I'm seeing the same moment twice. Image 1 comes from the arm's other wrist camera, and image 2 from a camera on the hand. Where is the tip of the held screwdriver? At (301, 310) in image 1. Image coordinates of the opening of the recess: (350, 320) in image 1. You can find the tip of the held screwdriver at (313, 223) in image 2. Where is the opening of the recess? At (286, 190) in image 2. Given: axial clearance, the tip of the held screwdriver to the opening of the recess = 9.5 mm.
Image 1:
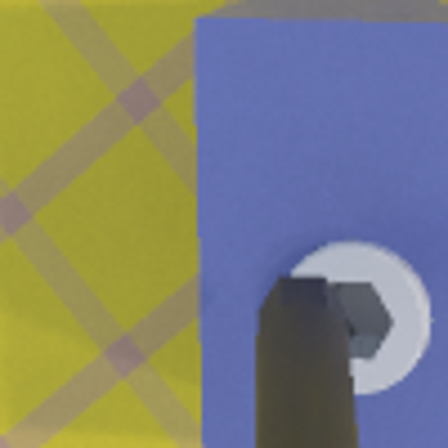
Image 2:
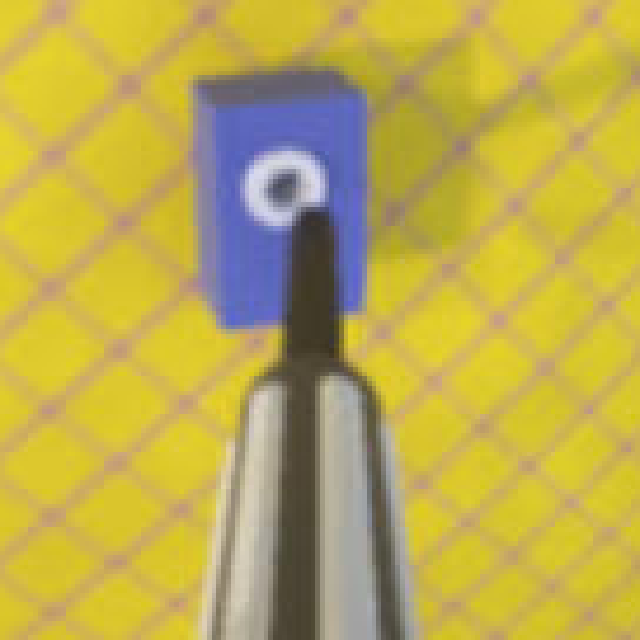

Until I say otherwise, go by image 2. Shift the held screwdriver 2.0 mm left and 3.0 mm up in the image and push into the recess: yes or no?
No. Tilt the held screwdriver's tail end 18 degrees right and 5 degrees down in the image, pivoting on its leading end. Then make that move, and push it straight in.
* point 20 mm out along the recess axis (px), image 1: (289, 371)
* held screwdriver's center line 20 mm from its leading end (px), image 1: (304, 385)
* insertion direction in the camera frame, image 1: [0.30, -0.26, 0.92]
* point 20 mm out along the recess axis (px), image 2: (320, 231)
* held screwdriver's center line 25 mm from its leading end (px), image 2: (312, 271)
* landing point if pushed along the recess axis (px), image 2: (297, 203)
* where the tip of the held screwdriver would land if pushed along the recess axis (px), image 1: (330, 289)
